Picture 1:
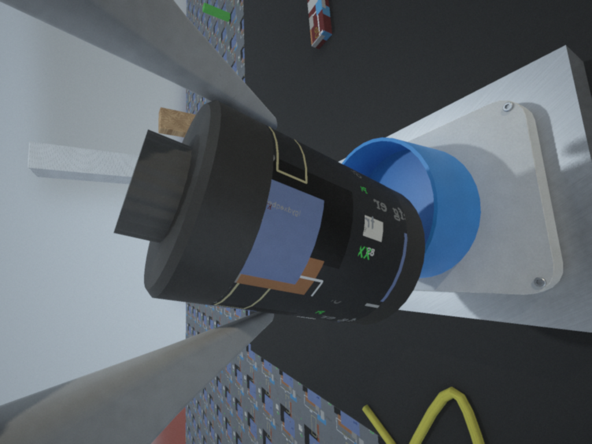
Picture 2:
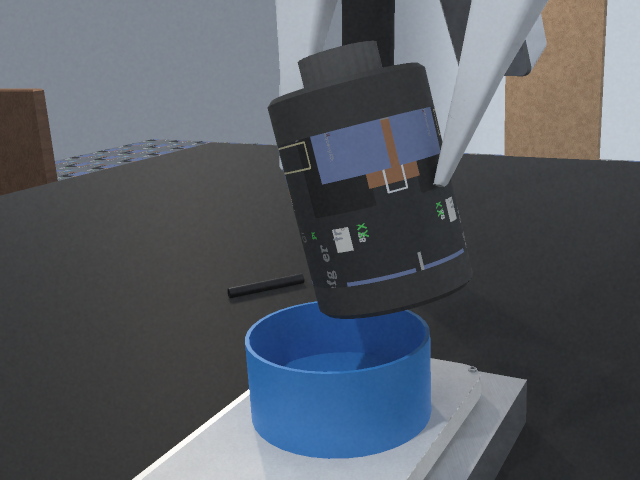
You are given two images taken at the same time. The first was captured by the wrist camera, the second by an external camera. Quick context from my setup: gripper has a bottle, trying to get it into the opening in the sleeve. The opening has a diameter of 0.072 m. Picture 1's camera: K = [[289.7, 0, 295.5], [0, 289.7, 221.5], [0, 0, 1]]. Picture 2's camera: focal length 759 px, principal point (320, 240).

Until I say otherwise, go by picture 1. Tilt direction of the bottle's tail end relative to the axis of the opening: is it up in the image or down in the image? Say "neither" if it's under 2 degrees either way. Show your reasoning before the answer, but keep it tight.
Leading end at (365, 253)
50 mm back along its center line: (272, 224)
If it were straight, that would be at (267, 258)
The difference has a component of 33.5 px up in the image
At about 2.7 px/mm, that's 33.5 / 2.7 = 12.4 mm
Its tail end leans asin(12.4 / 50) = 14° that way, so its leading end points down in the image
So: Up
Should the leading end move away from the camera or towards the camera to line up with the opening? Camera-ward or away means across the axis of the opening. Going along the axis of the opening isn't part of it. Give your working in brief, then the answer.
Picture 1: leading end at (365, 253), opening at (370, 210)
Picture 2: leading end at (396, 295), opening at (337, 332)
Let g be the gap along the axis, d the offset away from picture 1's camera, and s the offset downward in picture 1
s ≈ 21.2 mm
In picture 1 it looks 0.9 mm out along the axis: 0.69 g + 0.72 d - 0.07 s = 0.9
In picture 2 it looks 13.6 mm out along the axis: 0.92 g - 0.32 d - 0.24 s = 13.6
Solving: g = 16.1 mm, d = -12.1 mm
So: Away
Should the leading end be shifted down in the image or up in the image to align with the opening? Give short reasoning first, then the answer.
Leading end at (365, 253), opening at (370, 210)
Gap along the axis ≈ 16.0 mm
Pushed straight in, it lands at (389, 252)
Its miss has a component of 41.8 px down in the image
Scale that way ≈ 1.97 px/mm
Offset = 41.8 / 1.97 = 21.2 mm
So: Up
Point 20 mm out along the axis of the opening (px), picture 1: (341, 208)
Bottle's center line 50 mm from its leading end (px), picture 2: (366, 173)
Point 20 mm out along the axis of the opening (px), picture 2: (334, 286)
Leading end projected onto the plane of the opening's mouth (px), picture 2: (397, 332)
